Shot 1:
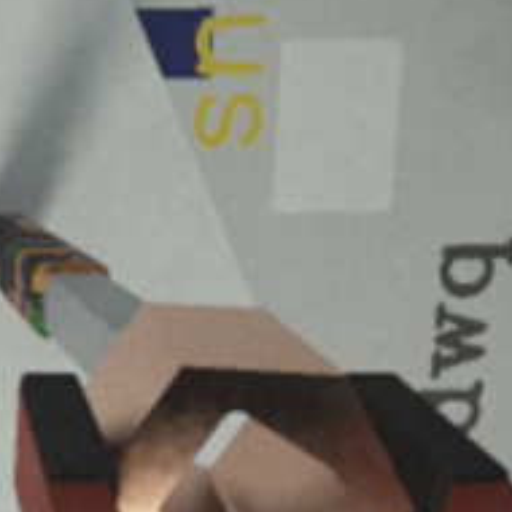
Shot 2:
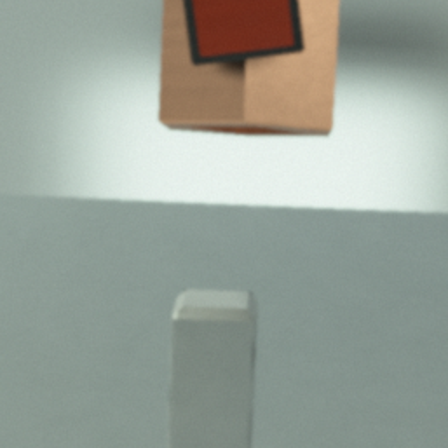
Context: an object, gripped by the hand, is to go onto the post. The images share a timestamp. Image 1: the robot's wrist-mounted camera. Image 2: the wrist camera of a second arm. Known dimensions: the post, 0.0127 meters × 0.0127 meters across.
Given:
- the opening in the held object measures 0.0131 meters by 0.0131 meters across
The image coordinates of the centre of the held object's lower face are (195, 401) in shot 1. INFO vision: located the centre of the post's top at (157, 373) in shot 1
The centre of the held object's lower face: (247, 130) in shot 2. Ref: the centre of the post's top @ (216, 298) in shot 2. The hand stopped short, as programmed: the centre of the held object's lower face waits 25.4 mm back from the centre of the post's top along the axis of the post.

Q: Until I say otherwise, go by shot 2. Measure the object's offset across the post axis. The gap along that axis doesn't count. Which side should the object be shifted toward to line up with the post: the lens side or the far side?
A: the lens side
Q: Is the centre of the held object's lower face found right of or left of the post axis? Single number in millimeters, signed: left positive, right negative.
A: -4
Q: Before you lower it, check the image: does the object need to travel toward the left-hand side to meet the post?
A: Yes
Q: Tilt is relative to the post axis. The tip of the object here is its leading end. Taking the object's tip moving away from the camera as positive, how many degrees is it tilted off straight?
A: -11°
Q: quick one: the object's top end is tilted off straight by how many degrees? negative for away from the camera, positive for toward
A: -11°
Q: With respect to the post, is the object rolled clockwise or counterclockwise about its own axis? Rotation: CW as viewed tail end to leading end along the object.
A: clockwise
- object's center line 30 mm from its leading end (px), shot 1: (249, 496)
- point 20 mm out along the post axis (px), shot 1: (206, 414)
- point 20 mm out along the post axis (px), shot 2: (221, 168)
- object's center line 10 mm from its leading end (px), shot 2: (250, 64)
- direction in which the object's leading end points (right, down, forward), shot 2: [-0.04, 1.00, -0.02]
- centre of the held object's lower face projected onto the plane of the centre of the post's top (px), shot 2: (240, 293)
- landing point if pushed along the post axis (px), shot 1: (134, 351)
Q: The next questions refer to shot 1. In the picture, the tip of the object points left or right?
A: right
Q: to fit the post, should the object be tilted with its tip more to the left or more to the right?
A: left
